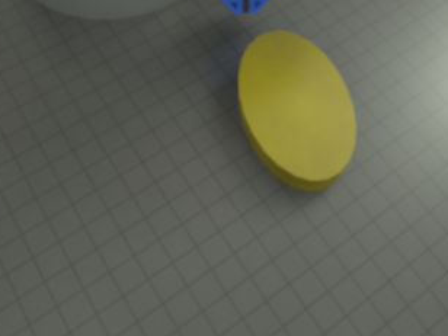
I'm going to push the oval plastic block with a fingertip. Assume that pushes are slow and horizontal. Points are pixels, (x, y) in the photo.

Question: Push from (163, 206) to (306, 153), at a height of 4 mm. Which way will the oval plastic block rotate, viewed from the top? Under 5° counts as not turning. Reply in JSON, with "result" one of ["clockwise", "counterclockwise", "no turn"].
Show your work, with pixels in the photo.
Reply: In the photo, it goes mostly right.
The center of mass is at (294, 107).
The push's line passes below the center of mass.
Pushing right, below the center of mass, turns it counterclockwise.
Answer: {"result": "counterclockwise"}
